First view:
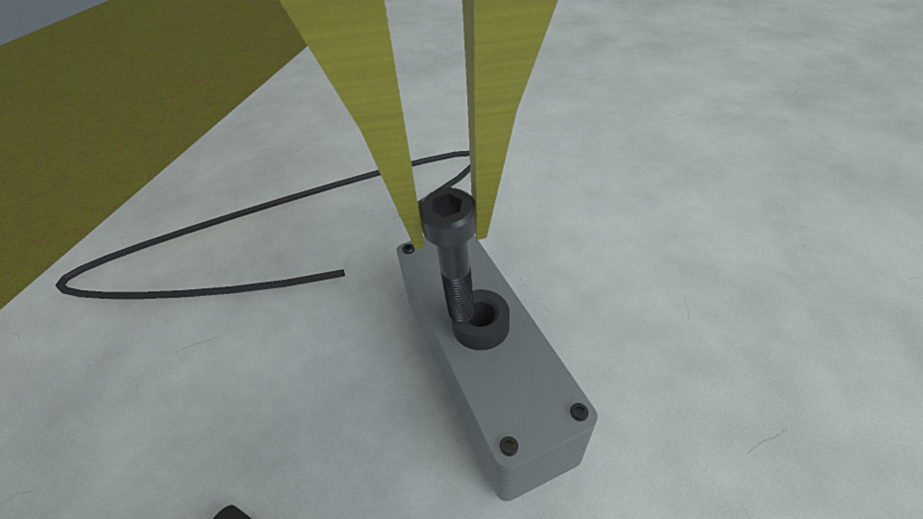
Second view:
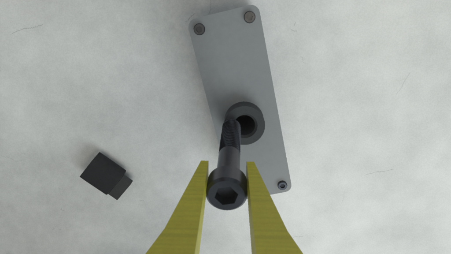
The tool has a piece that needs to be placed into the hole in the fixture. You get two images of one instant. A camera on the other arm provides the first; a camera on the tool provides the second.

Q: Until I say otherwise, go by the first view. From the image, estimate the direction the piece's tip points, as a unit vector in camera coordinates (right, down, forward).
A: [0.07, 0.60, 0.79]
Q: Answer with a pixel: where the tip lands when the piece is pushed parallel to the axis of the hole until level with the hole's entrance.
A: (461, 315)
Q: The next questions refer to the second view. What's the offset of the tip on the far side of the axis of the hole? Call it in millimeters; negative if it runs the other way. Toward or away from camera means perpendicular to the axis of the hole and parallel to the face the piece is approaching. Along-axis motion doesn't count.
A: -0.5
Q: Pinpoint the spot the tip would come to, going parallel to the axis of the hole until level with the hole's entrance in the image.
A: (231, 125)
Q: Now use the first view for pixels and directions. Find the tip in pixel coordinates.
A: (461, 311)
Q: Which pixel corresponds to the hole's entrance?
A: (480, 312)
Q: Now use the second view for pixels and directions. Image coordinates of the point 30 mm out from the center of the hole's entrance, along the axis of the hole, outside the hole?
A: (246, 149)
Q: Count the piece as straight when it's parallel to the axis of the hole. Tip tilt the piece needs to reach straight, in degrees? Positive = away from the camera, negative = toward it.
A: +6.4°
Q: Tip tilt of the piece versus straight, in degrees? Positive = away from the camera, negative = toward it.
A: -6.4°
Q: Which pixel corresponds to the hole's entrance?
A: (244, 126)
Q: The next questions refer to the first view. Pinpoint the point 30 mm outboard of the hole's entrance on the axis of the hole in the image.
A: (476, 256)
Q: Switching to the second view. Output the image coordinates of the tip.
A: (231, 126)
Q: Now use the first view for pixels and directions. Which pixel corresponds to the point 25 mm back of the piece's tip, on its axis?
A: (456, 272)
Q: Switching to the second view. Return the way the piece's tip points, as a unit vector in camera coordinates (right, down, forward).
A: [0.04, -0.45, 0.89]
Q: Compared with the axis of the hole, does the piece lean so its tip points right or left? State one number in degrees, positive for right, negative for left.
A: 1.8
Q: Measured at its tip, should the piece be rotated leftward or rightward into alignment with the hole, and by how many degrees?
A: Leftward, 1.8°
